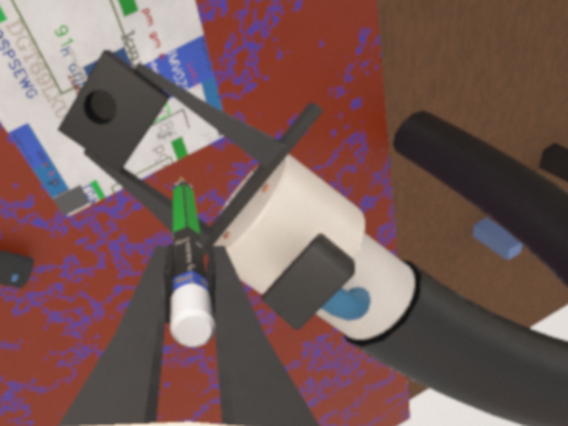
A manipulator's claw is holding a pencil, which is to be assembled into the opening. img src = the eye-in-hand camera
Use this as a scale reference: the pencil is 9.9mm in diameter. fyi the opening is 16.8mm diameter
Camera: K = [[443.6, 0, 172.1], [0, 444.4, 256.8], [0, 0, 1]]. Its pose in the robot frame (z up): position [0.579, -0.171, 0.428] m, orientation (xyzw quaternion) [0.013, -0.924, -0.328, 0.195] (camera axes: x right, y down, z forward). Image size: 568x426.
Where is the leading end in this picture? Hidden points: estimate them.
(181, 178)
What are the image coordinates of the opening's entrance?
(99, 107)
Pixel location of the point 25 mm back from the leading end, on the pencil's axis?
(182, 192)
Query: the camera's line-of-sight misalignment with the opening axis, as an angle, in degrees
11.8
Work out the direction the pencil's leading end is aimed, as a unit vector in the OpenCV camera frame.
[0.00, -0.41, 0.91]
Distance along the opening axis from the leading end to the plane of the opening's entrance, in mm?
Unclear from nearly end-on: roughly 0 to 24 mm. A look from the side would help.
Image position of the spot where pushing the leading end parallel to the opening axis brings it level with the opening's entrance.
(181, 168)
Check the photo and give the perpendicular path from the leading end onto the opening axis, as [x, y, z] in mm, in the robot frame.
[40.6, -23.7, -24.1]
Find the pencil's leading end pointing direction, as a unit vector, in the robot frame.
[-0.38, 0.23, -0.90]
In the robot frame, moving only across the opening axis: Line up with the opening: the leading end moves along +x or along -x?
+x
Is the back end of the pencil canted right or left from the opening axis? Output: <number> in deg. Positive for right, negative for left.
1.4
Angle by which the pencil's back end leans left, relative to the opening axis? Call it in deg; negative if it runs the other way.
-1.4
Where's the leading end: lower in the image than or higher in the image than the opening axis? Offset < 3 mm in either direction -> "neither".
Lower
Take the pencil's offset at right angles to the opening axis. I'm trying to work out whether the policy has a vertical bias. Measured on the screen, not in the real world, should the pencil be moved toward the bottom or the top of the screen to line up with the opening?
Top
